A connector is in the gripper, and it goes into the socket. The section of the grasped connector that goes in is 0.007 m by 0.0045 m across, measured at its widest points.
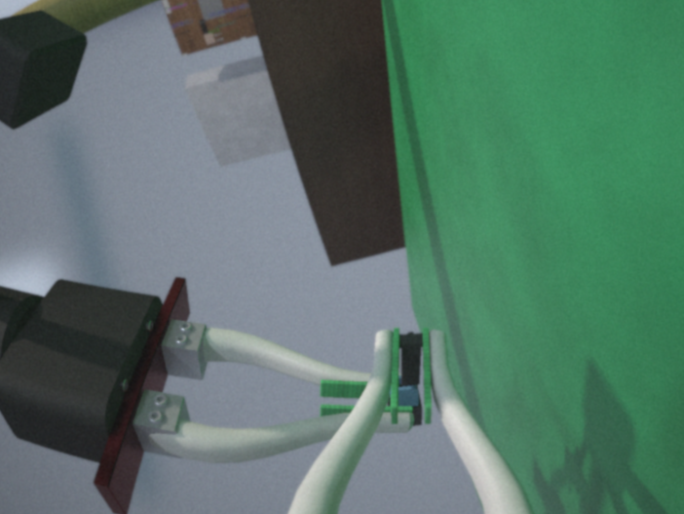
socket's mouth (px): (403, 382)
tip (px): (410, 381)
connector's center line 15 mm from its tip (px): (410, 357)
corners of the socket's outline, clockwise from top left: (393, 378), (412, 376), (413, 385), (394, 387)
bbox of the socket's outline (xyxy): [393, 376, 413, 387]
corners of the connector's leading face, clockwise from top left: (400, 377), (418, 376), (419, 385), (401, 386)
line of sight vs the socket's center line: 40.7 degrees
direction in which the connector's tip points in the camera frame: [-0.02, 0.88, 0.47]
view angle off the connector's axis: 35.7 degrees
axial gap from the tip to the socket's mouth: 2.8 mm
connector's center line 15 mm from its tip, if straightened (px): (410, 355)
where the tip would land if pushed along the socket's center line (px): (410, 385)
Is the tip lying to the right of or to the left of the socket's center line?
right
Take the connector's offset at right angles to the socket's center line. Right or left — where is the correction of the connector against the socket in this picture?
Left
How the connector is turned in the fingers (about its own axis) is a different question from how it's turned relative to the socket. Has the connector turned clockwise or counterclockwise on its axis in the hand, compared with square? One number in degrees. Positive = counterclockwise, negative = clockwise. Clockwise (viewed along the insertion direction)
4.6
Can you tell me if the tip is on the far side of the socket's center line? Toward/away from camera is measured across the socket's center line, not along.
no
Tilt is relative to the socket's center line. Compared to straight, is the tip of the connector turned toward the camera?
No
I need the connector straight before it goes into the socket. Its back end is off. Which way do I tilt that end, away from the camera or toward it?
Away from the camera.
